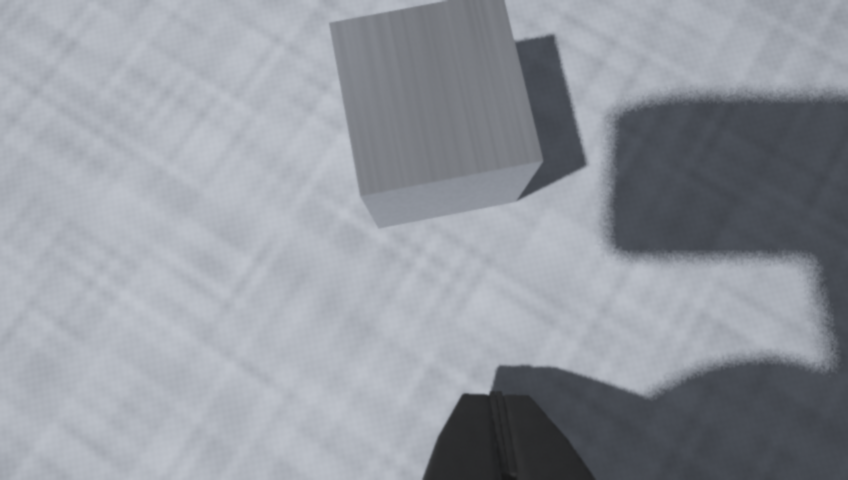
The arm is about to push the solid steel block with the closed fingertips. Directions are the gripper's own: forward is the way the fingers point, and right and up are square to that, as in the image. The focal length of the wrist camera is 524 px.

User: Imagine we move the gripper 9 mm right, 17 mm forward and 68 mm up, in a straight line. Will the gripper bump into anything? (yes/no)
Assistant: yes

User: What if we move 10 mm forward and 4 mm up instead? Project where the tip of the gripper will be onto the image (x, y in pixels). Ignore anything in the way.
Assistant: [490, 382]
